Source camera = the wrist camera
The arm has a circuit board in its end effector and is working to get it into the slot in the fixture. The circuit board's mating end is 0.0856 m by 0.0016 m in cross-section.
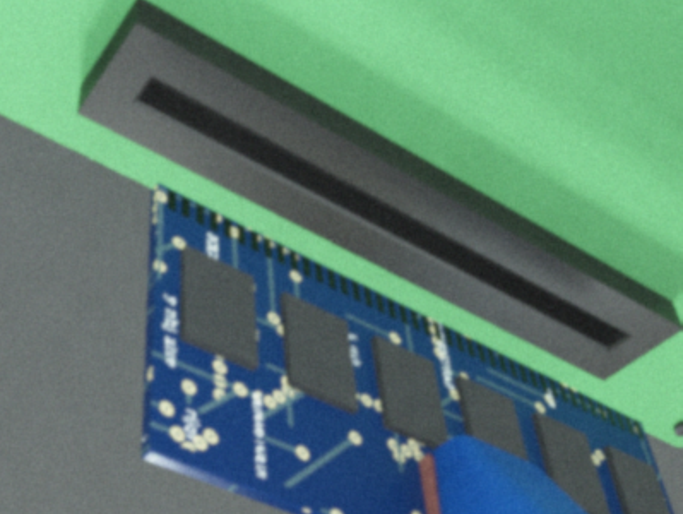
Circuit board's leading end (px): [424, 319]
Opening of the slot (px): [408, 231]
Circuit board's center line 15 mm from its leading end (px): [441, 405]
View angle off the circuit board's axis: 48°
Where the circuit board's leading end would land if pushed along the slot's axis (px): [409, 244]
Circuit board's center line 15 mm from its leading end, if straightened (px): [440, 406]
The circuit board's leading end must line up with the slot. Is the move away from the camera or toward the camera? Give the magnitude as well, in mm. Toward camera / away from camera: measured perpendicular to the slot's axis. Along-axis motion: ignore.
Toward, 2.5 mm
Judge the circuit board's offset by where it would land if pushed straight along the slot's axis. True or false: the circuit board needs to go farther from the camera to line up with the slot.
False
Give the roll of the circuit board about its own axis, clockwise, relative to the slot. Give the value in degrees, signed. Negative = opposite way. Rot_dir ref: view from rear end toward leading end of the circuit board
0
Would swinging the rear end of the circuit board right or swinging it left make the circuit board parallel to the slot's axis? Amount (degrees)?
0°
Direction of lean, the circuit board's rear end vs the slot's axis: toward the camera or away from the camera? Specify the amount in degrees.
0°
